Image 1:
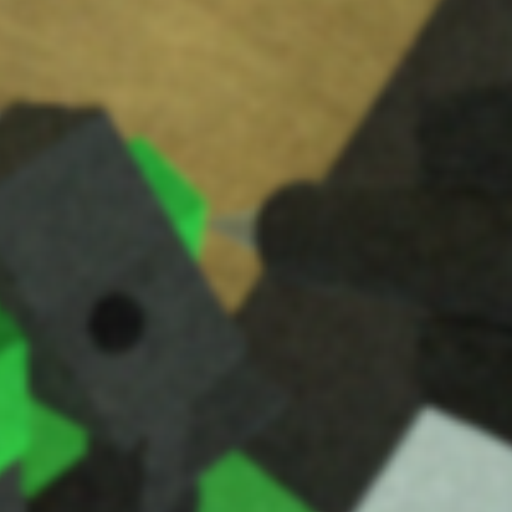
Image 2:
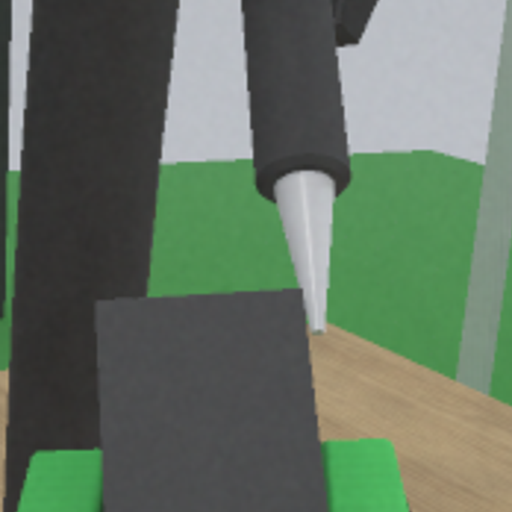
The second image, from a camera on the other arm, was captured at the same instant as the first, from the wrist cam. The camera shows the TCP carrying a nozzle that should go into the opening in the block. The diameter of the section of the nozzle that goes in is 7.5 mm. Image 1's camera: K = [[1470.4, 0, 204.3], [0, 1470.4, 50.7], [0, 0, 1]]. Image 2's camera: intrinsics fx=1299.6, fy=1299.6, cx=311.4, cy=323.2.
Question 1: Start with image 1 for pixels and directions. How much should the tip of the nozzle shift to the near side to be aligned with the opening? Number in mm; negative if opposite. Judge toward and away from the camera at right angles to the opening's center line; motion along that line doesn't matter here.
7.6

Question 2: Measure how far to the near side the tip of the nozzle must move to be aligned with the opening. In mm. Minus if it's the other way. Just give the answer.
7.6

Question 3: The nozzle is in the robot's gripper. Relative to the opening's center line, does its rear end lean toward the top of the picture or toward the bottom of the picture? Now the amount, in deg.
3° up

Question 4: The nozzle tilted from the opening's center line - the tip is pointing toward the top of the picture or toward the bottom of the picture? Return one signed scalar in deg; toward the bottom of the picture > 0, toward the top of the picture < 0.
3

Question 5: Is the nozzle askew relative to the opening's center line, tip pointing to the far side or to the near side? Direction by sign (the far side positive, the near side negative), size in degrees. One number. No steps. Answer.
1

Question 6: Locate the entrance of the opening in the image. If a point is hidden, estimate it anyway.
(117, 323)

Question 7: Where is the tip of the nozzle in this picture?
(213, 223)

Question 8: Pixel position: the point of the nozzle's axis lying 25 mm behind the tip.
(317, 235)

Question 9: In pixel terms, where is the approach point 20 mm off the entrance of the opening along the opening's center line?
(190, 352)

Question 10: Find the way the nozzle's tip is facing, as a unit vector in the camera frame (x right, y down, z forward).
[-0.46, 0.05, 0.89]

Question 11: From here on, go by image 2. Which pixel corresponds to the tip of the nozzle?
(317, 332)

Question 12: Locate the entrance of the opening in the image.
(176, 349)

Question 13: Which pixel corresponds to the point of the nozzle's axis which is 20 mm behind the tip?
(303, 186)

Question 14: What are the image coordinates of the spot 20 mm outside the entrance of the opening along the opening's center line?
(165, 193)

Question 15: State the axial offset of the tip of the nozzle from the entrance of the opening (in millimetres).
2.4

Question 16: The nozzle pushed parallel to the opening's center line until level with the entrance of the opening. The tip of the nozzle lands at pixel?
(320, 351)

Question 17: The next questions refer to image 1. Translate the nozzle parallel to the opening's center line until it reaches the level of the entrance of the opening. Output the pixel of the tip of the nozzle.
(204, 221)
